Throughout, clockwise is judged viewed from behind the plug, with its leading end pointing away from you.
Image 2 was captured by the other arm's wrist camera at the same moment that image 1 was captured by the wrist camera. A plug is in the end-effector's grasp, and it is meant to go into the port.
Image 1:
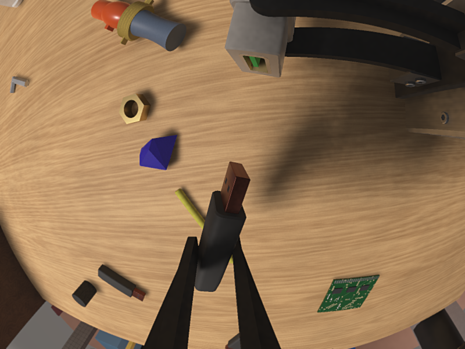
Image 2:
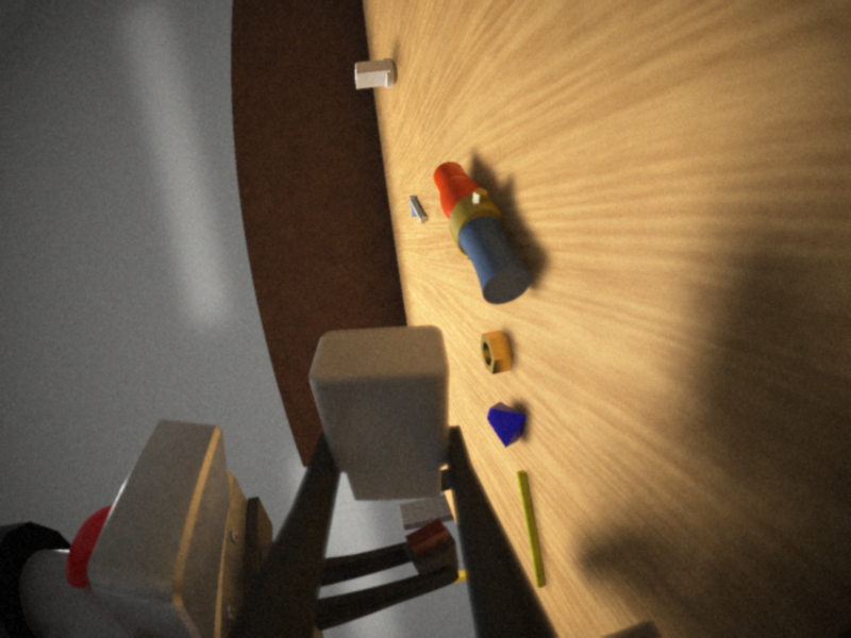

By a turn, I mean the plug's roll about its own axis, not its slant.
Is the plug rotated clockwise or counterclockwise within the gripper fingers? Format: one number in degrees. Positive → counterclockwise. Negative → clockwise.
-6

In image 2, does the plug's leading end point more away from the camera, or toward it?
toward
